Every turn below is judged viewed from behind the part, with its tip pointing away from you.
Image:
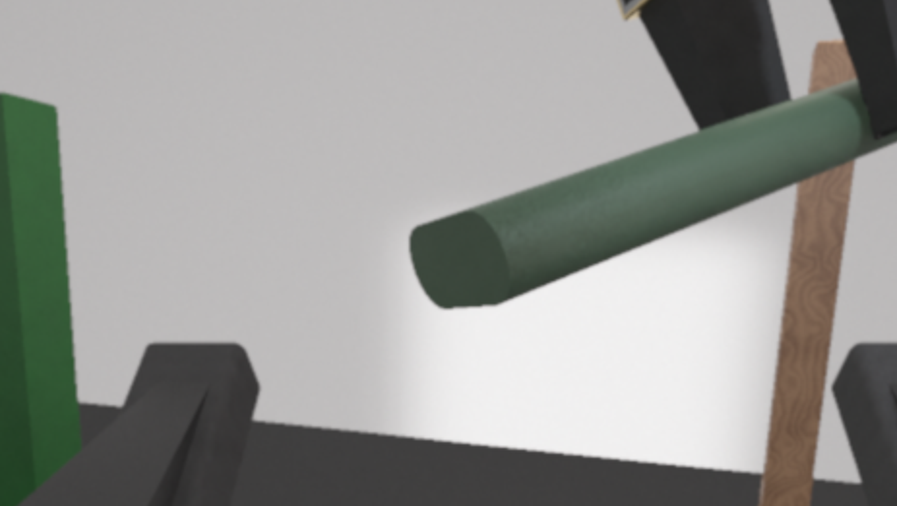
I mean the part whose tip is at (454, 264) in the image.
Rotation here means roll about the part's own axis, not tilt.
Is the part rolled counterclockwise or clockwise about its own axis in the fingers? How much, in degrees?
8 degrees counterclockwise
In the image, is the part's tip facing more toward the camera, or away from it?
toward
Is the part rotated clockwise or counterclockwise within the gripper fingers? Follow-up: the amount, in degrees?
8 degrees counterclockwise
